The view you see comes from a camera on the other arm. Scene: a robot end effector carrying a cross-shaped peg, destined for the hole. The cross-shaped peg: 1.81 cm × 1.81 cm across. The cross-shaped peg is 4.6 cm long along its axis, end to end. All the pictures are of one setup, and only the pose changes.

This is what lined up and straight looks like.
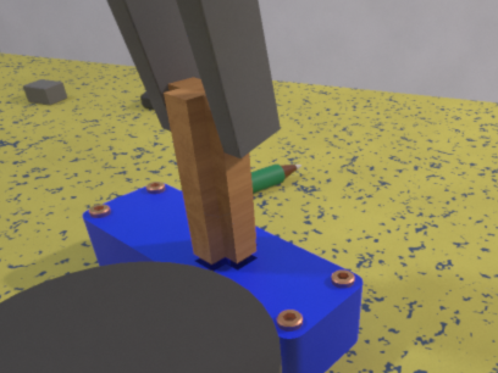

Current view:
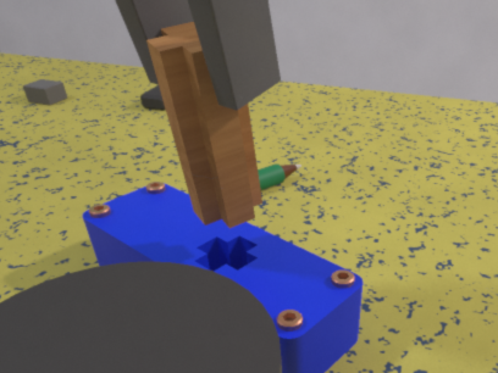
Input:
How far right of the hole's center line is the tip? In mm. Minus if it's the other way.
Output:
2.1
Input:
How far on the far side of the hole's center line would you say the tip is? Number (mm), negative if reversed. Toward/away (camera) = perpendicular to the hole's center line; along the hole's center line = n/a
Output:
0.9
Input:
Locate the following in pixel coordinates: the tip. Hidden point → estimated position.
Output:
(228,207)
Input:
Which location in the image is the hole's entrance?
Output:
(226,252)
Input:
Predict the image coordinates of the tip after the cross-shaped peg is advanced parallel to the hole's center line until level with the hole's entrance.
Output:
(233,250)
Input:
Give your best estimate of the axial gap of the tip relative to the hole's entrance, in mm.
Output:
15.0 mm

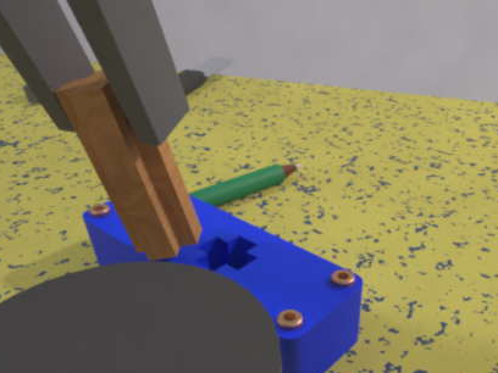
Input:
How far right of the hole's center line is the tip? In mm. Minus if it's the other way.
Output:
-15.7
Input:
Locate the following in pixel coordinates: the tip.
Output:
(170,240)
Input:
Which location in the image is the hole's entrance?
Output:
(226,252)
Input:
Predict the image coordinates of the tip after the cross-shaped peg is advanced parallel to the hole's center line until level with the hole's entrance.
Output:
(173,255)
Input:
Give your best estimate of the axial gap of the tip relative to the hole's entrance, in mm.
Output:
5.4 mm

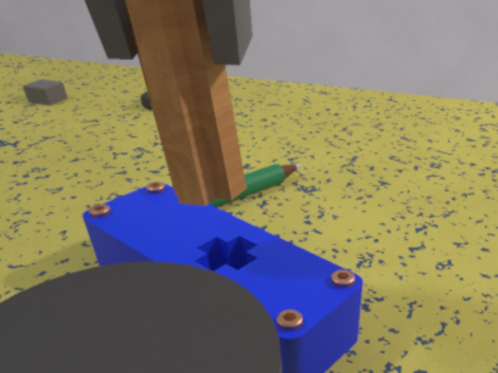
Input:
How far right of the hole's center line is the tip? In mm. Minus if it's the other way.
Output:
-2.1
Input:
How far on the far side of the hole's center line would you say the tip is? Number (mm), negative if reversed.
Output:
-1.6
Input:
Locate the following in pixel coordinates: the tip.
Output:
(210,191)
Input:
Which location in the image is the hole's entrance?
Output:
(226,252)
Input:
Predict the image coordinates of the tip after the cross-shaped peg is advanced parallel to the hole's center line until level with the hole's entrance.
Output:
(220,256)
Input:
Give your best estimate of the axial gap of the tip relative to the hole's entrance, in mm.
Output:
21.8 mm

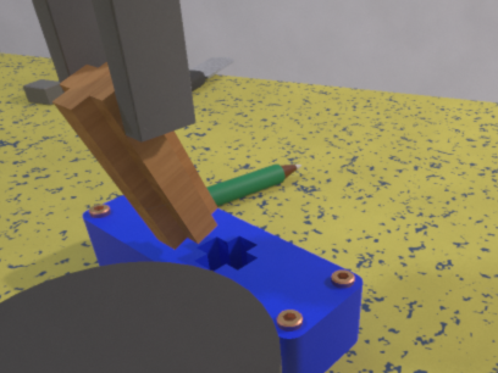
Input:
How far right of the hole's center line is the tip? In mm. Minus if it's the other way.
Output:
-9.8
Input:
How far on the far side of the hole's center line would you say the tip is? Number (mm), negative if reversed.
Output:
3.3
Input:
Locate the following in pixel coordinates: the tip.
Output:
(188,224)
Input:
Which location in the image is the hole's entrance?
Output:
(226,252)
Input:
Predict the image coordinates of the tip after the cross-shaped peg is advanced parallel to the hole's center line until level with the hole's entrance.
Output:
(193,251)
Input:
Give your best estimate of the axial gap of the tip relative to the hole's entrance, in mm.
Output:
9.6 mm

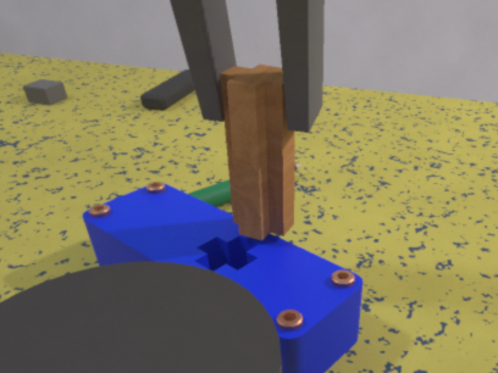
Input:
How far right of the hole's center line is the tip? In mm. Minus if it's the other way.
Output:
12.5
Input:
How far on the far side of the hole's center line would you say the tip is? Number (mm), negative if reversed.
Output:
11.9
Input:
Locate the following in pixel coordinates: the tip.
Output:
(263,223)
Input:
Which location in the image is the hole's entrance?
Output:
(226,252)
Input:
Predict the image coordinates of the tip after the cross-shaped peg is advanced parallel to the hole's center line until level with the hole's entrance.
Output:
(264,229)
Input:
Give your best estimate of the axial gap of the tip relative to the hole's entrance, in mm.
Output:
2.4 mm

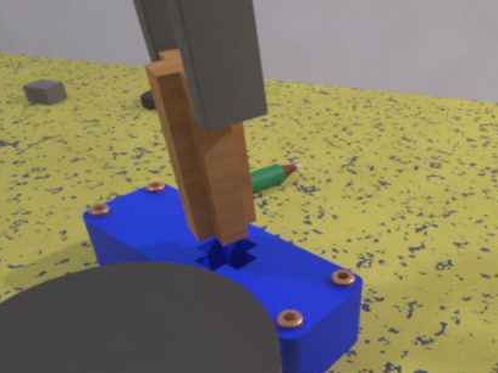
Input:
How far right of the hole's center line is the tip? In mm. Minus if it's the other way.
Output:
-0.1
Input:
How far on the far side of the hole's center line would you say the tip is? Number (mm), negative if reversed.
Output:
0.0
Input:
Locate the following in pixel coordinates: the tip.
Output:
(222,224)
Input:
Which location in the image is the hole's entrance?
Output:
(226,252)
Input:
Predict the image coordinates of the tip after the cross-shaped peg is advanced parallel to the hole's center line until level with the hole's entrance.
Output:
(226,252)
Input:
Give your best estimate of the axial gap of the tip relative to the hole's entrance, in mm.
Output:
10.1 mm

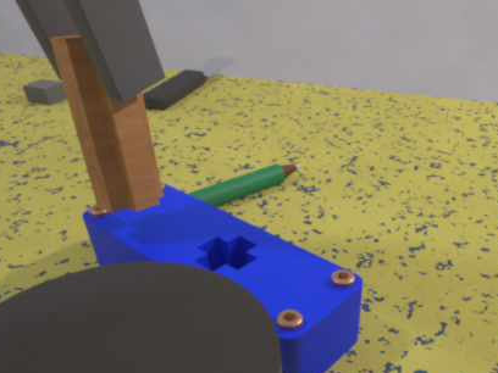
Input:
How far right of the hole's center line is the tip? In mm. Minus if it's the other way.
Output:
-24.9
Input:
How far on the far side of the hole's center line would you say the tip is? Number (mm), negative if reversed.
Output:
22.3
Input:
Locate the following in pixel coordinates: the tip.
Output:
(131,201)
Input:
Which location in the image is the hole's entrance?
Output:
(226,252)
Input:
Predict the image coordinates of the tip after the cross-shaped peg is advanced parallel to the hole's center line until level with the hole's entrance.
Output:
(138,228)
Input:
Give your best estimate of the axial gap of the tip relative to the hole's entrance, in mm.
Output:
9.8 mm
